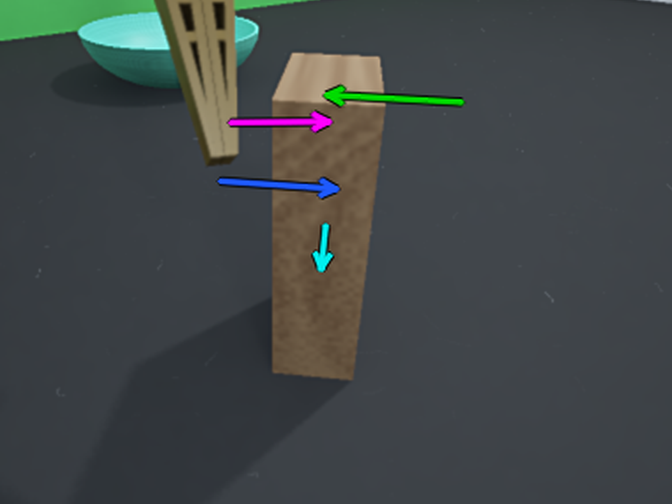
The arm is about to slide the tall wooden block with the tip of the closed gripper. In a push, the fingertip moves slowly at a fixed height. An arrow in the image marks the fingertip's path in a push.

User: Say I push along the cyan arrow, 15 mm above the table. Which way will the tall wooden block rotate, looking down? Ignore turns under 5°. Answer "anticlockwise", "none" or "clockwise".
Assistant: none
